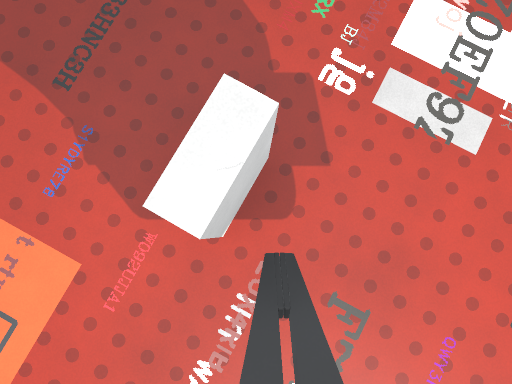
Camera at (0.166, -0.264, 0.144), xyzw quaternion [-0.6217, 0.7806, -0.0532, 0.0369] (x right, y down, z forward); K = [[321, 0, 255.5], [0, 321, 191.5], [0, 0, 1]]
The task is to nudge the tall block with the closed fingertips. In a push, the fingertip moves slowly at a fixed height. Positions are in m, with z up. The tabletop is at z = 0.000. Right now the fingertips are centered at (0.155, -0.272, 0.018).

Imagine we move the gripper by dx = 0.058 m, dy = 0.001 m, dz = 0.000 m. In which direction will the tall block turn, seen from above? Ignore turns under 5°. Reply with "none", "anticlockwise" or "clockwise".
anticlockwise

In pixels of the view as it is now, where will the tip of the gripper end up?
(244, 117)

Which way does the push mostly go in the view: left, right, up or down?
up

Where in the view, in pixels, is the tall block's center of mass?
(223, 175)
